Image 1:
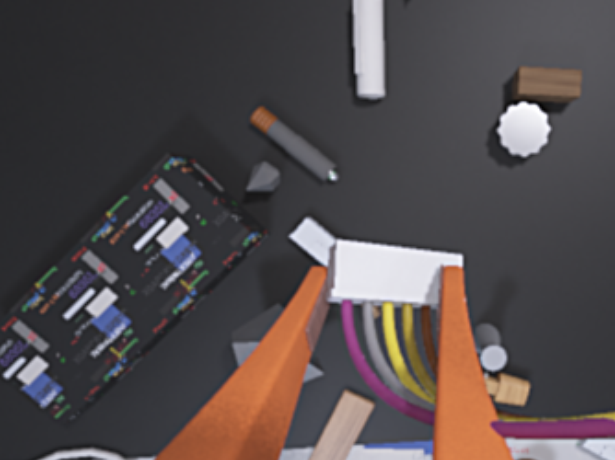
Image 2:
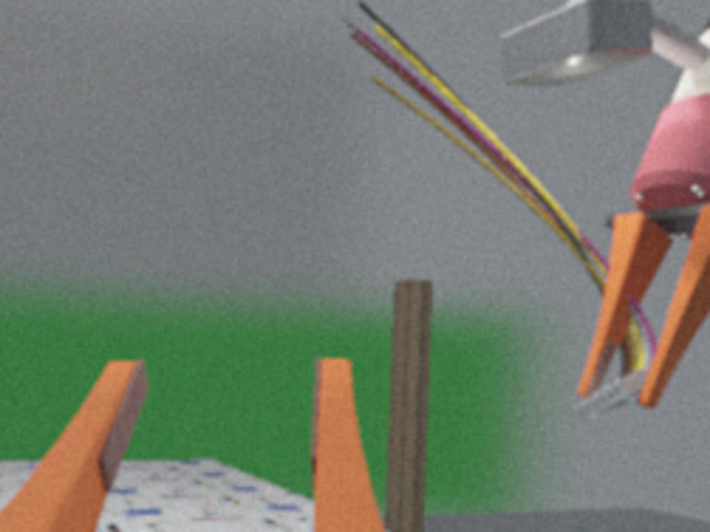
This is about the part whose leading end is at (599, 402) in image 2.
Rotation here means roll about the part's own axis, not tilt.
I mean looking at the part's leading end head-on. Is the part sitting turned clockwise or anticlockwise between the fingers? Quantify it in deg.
Anticlockwise, 29 degrees

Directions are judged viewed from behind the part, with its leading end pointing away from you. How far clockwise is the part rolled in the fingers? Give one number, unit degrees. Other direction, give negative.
29

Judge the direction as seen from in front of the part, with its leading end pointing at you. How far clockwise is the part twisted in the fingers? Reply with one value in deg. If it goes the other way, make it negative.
-29

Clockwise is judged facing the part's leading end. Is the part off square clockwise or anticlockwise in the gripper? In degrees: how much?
Anticlockwise, 29 degrees
